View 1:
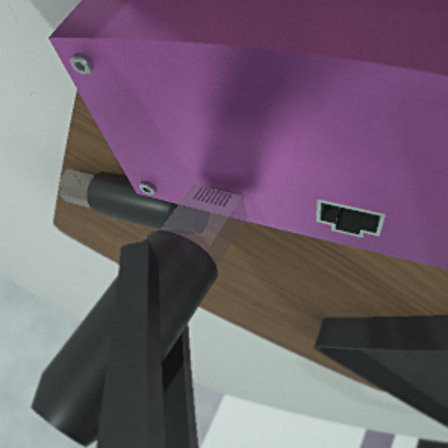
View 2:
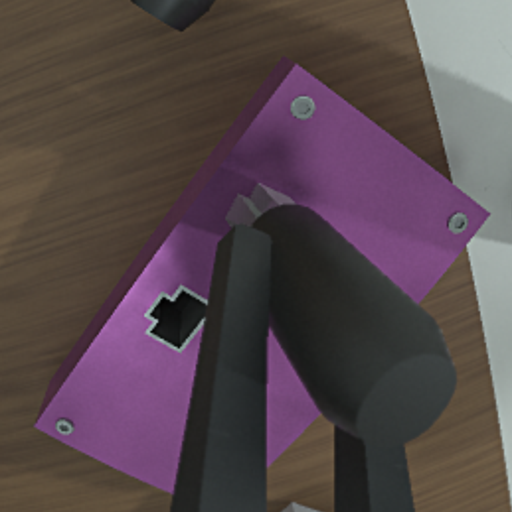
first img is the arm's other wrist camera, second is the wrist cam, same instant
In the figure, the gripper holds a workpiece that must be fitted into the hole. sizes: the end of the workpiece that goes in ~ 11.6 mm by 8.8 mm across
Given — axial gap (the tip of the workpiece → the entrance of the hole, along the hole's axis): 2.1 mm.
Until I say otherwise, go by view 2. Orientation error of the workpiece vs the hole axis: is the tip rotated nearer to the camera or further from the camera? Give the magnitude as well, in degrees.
0 degrees
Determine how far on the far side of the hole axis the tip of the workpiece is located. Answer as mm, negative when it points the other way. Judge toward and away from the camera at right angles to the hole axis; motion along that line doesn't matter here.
-22
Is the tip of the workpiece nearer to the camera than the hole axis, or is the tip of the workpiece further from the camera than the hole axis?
Nearer
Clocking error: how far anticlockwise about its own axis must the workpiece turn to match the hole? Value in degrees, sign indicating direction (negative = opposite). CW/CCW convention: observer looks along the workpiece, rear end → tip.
-7
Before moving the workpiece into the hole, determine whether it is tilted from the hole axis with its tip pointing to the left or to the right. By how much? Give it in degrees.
10 degrees left
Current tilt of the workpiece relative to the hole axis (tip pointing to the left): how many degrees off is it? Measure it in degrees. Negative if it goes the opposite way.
10
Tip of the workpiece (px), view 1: [221, 200]
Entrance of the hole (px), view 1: [349, 218]
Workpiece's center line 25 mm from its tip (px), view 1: [155, 294]
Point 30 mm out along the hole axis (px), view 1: [304, 367]
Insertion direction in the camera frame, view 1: [0.42, -0.80, 0.44]
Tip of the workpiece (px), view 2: [257, 217]
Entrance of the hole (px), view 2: [180, 320]
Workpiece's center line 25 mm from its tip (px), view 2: [305, 277]
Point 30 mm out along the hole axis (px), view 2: [175, 419]
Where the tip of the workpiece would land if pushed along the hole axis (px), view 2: [256, 213]
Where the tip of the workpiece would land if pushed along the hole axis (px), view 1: [224, 192]
